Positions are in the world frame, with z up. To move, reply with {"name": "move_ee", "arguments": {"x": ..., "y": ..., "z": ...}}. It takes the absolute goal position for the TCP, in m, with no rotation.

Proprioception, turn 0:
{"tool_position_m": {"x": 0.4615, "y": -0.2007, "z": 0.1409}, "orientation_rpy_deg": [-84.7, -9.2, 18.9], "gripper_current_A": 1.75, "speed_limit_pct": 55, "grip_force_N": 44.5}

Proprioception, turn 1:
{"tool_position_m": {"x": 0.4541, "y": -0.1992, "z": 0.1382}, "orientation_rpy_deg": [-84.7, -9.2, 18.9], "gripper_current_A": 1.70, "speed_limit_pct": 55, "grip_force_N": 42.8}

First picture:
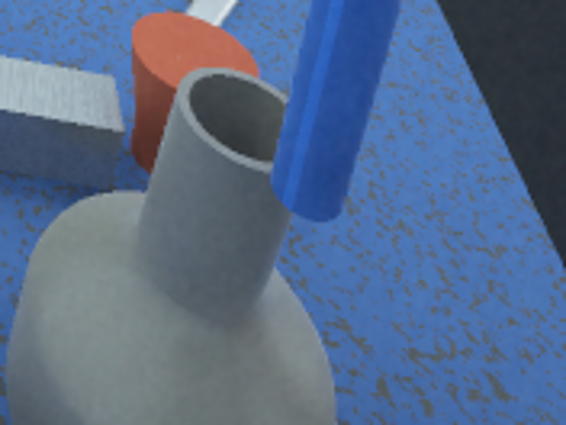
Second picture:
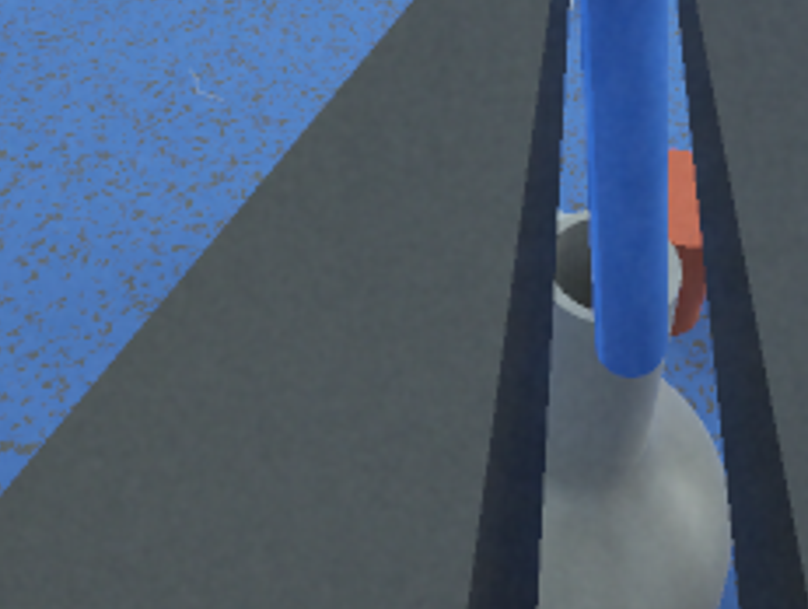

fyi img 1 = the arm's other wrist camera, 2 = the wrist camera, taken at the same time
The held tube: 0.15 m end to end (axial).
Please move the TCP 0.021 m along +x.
{"name": "move_ee", "arguments": {"x": 0.4751, "y": -0.1992, "z": 0.1382}}
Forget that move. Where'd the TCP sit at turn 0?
{"x": 0.4615, "y": -0.2007, "z": 0.1409}
